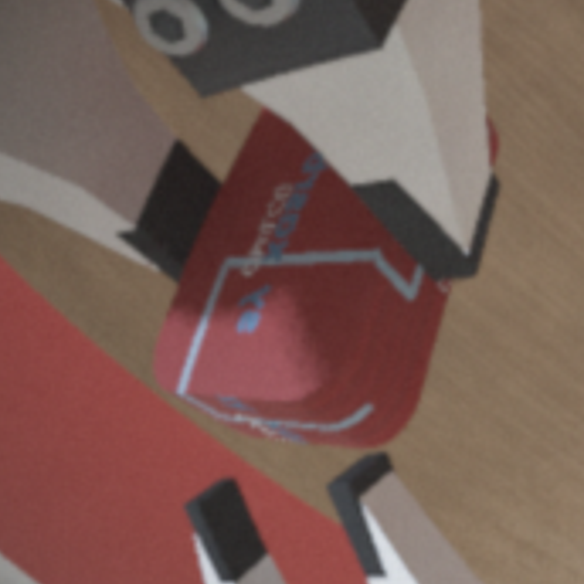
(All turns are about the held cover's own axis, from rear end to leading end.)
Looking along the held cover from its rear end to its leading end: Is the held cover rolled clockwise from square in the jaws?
Yes
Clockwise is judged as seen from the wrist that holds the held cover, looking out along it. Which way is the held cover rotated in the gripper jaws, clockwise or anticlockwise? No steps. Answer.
Clockwise
